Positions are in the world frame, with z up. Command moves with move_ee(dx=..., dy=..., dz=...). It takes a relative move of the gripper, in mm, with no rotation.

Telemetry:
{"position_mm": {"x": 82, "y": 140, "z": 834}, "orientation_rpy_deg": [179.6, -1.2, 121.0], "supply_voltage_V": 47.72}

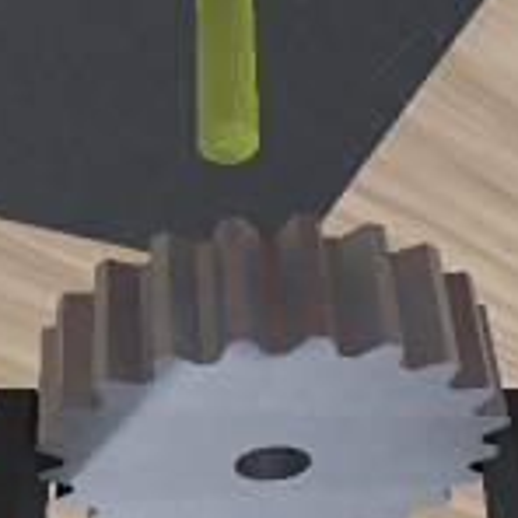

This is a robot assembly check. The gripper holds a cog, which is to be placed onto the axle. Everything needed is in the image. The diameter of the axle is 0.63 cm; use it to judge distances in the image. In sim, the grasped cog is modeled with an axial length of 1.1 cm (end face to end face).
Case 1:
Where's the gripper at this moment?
{"x": 82, "y": 140, "z": 834}
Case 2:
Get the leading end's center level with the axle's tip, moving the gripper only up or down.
move_ee(dx=0, dy=0, dz=-23)
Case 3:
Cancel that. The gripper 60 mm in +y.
move_ee(dx=0, dy=60, dz=0)
